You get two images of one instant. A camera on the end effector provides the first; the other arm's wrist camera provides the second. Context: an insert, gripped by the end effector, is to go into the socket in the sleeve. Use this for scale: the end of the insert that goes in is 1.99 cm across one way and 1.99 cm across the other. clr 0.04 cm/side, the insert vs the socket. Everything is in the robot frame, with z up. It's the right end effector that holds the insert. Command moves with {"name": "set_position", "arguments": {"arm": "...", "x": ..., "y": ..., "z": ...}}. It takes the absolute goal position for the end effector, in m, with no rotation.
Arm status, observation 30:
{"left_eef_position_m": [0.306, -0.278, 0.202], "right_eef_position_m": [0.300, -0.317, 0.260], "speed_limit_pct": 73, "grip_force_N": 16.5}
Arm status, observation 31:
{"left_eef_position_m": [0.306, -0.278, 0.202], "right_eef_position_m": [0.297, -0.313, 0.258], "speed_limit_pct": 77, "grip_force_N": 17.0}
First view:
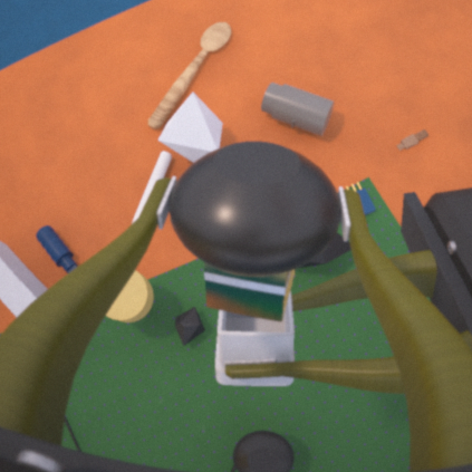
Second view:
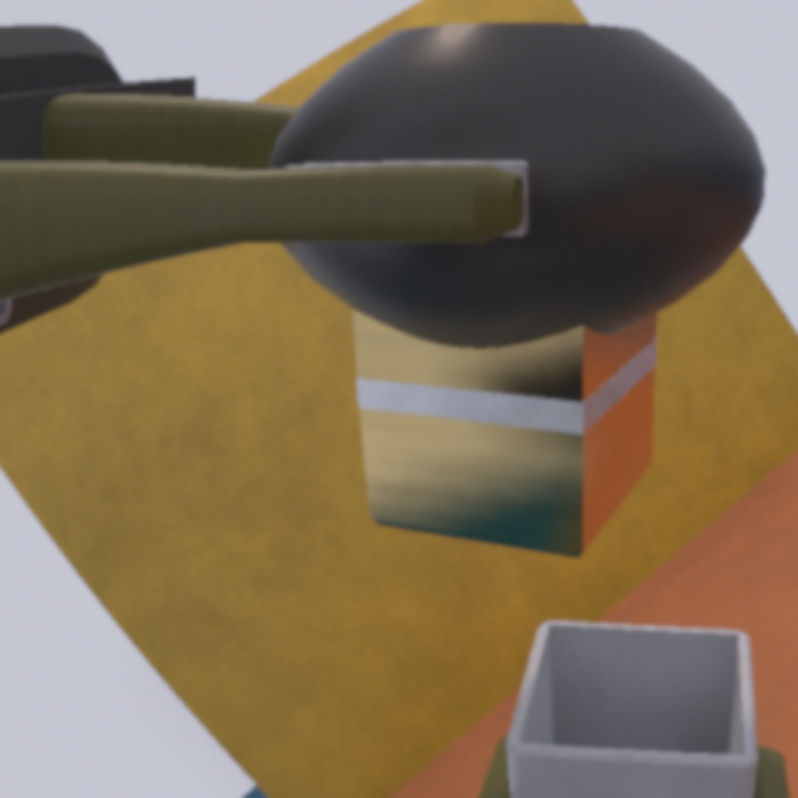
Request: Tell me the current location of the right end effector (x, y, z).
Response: [0.297, -0.313, 0.258]

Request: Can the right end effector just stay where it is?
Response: {"name": "set_position", "arguments": {"arm": "right", "x": 0.297, "y": -0.313, "z": 0.258}}

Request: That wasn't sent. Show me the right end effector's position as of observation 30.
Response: [0.300, -0.317, 0.260]
